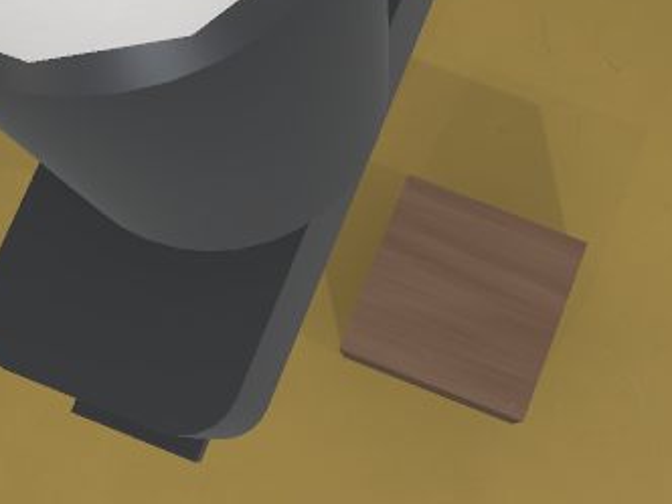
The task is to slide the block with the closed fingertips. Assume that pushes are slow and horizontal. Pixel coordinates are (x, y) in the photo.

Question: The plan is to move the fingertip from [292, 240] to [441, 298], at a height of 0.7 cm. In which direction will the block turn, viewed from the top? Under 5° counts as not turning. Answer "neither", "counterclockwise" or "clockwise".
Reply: neither
